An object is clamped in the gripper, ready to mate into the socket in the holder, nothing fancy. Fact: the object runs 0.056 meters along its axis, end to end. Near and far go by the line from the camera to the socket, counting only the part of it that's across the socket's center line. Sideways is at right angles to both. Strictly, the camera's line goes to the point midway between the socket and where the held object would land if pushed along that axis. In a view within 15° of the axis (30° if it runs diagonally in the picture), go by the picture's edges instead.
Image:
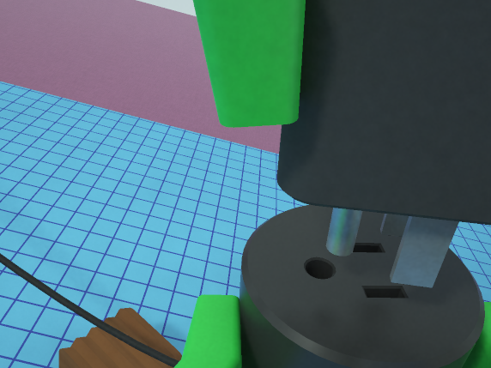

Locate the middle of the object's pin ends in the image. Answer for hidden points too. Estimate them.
(373, 253)
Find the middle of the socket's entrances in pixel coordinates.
(348, 268)
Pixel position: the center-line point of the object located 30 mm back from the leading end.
(419, 89)
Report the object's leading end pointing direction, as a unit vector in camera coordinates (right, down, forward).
[0.00, 0.83, 0.56]
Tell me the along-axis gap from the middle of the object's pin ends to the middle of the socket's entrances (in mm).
9.0 mm
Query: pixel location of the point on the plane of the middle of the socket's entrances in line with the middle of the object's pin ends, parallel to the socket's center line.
(362, 289)
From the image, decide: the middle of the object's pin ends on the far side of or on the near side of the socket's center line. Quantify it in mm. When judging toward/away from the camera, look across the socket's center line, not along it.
Near side, 4.8 mm
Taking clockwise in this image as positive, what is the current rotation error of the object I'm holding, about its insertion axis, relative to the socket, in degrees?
+11.5°
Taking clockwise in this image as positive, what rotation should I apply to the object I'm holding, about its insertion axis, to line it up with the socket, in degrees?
-11.5°
